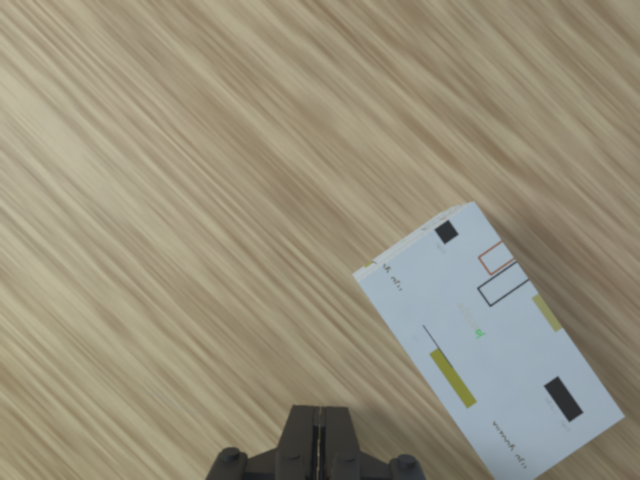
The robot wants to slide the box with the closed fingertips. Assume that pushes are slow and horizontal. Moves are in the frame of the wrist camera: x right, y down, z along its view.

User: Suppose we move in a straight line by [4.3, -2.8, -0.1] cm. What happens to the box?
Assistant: It slides along with almost no turn.
